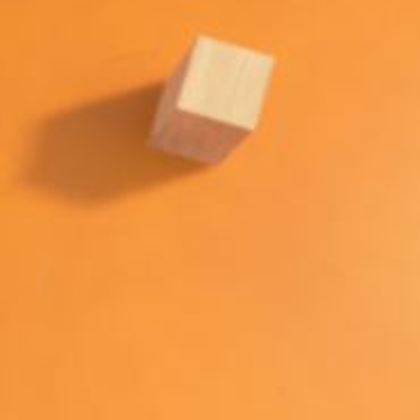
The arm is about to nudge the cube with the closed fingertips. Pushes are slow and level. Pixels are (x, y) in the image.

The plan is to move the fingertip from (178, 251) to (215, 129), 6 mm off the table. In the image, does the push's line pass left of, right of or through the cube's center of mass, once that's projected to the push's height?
Right of it

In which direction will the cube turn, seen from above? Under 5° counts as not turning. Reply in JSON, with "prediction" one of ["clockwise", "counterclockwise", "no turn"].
{"prediction": "counterclockwise"}
